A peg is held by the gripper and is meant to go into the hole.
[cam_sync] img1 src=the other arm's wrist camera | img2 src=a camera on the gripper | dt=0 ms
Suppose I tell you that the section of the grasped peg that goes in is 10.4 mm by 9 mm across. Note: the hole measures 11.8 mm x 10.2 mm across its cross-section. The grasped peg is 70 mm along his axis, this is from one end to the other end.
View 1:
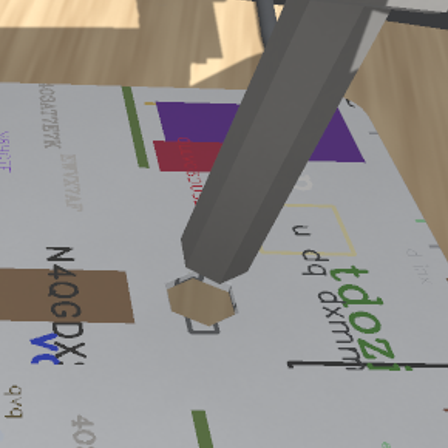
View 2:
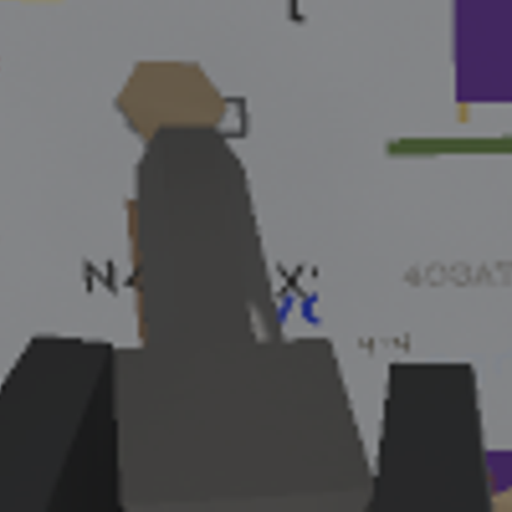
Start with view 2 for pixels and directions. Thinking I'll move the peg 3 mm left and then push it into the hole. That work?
No. Swing the peg's tail end 6.9 degrees left and 6.7 degrees away from the camera, pivoting on its tip. Then make that move, and guide it straight in.

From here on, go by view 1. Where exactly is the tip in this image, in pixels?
[213, 255]

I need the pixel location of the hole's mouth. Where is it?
[201, 297]

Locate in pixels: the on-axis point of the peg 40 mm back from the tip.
[323, 33]

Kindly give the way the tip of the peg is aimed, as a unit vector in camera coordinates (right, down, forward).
[-0.13, 0.64, 0.76]

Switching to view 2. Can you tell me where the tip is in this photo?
[189, 167]

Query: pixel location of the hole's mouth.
[170, 107]

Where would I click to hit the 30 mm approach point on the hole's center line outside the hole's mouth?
[137, 253]

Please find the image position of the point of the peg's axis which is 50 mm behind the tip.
[230, 435]

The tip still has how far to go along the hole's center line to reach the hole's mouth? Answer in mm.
11 mm

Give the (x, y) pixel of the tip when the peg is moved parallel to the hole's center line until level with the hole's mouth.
[199, 116]

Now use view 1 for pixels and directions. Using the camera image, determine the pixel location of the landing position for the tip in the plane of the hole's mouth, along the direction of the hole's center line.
[198, 310]
